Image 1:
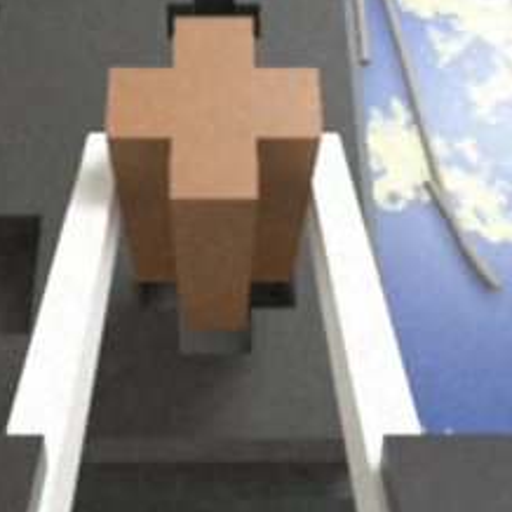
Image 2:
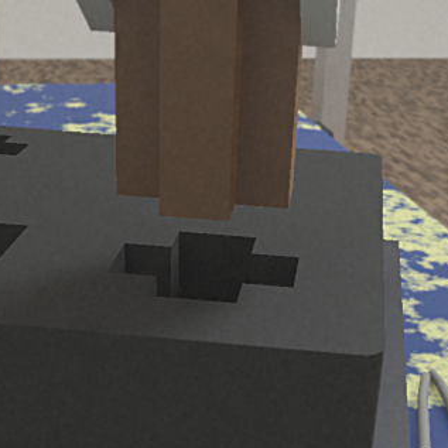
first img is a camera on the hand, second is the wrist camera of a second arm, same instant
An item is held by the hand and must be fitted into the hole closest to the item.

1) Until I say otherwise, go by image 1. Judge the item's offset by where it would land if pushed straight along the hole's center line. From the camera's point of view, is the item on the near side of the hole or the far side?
The near side.
